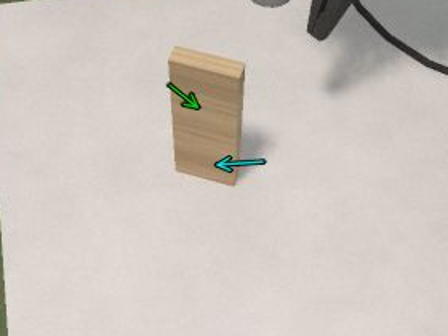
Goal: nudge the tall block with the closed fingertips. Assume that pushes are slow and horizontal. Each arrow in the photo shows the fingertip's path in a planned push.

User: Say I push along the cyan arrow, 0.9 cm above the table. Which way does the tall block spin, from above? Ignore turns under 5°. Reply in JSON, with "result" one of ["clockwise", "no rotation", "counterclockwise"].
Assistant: {"result": "clockwise"}
